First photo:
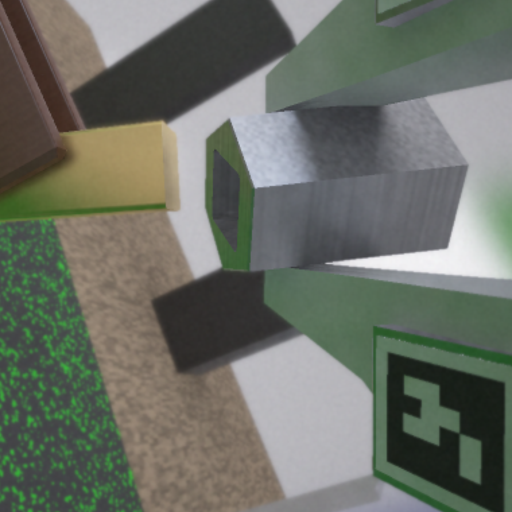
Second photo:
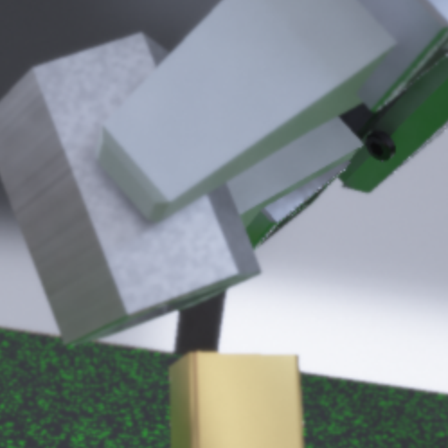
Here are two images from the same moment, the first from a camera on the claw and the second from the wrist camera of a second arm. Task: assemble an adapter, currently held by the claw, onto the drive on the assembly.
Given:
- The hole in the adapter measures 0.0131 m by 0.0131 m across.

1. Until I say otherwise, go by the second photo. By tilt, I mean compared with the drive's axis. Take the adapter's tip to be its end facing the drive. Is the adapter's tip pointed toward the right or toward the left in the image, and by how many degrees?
Toward the right, 19.8°
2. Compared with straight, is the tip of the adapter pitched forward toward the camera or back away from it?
The tip is pitched back away from the camera.
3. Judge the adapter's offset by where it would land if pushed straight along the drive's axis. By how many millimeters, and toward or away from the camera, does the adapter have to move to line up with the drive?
3 mm toward the camera.
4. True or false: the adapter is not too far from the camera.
False
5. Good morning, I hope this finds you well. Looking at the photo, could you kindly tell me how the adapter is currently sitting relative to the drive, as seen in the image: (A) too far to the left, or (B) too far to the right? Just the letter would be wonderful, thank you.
A
